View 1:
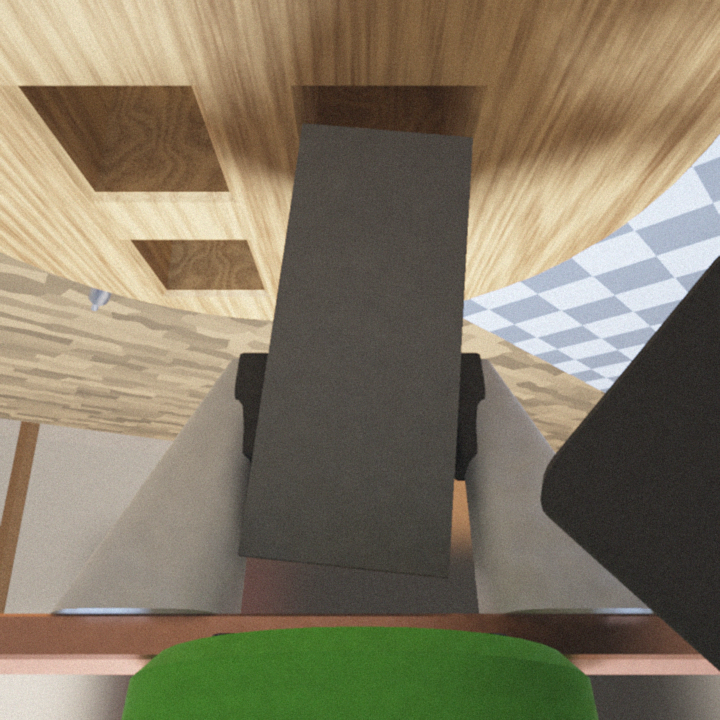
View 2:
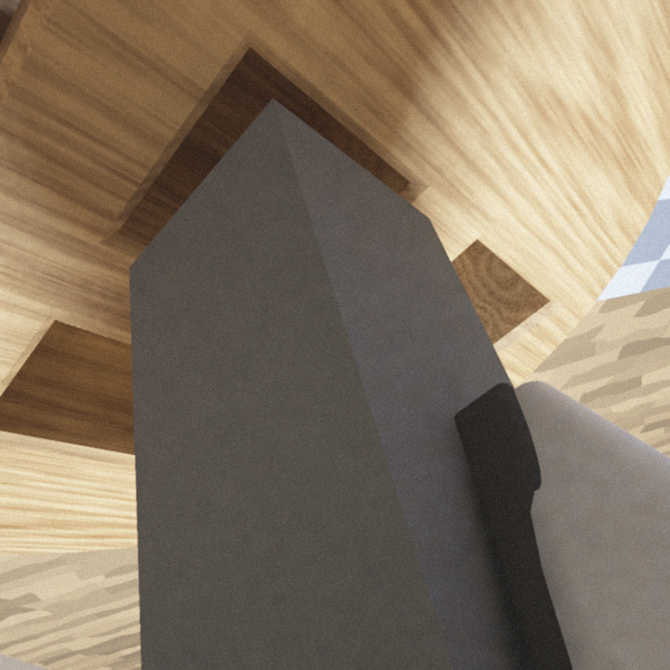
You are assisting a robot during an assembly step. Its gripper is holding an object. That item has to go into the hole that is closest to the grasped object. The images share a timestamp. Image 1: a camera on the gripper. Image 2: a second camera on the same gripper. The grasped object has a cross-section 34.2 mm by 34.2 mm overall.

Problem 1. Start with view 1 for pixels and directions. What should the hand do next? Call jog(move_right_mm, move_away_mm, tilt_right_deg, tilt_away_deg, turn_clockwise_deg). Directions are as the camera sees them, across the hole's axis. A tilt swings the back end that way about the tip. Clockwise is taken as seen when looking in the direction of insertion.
jog(0.3, -1.2, 6, -3, 0)
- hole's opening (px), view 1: (385, 152)
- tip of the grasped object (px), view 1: (384, 178)
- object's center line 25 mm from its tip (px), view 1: (374, 278)
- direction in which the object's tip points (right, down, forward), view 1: [0.10, -0.96, 0.26]
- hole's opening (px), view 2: (272, 213)
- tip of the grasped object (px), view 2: (285, 240)
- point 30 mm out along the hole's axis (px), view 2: (316, 346)
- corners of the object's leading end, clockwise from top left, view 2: (272, 97), (428, 216), (293, 328), (129, 266)
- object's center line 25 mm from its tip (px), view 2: (320, 371)
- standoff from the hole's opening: 6 mm
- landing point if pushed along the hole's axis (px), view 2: (277, 217)
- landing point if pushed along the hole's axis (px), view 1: (383, 155)
